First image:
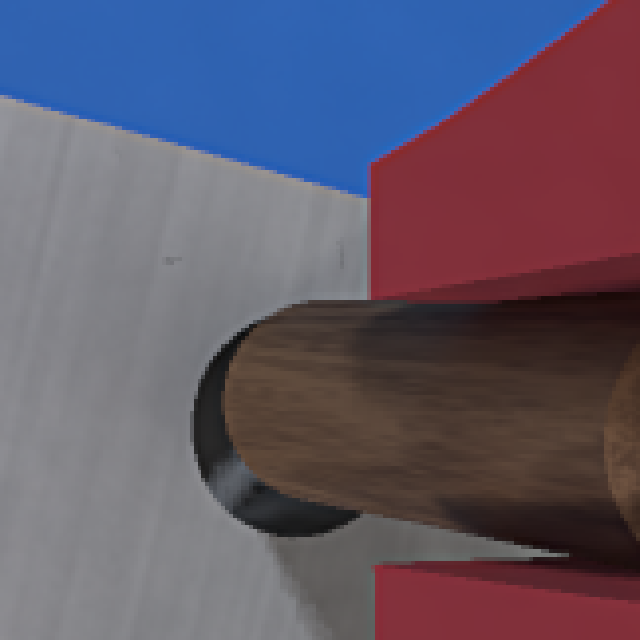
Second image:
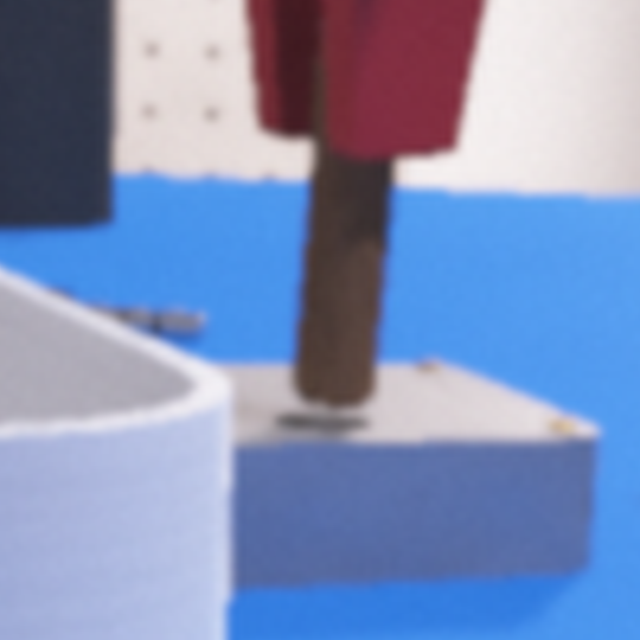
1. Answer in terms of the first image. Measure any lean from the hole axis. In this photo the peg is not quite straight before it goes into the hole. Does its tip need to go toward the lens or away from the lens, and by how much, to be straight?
Toward the lens, 3°
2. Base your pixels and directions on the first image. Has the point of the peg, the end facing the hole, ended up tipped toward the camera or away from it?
Away from it
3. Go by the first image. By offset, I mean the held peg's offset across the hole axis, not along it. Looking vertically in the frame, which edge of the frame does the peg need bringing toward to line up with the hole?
The bottom edge
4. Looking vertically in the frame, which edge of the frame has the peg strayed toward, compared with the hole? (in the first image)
The top edge
